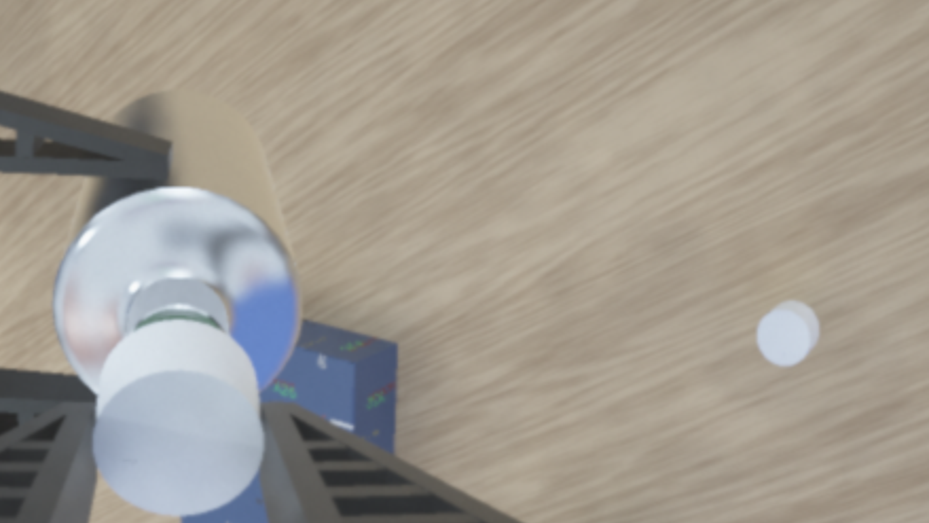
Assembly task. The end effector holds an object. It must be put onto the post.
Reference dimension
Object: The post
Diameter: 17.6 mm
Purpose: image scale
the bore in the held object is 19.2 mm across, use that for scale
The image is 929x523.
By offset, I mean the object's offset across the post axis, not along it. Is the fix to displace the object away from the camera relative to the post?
Yes

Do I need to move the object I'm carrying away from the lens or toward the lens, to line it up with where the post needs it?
I need to move it away from the lens.

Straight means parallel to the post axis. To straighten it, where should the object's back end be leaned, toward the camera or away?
It should be leaned toward the camera.

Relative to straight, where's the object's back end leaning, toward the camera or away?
It's leaning away from the camera.

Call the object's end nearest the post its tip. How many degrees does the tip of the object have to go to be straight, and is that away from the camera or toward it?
3°, away from the camera
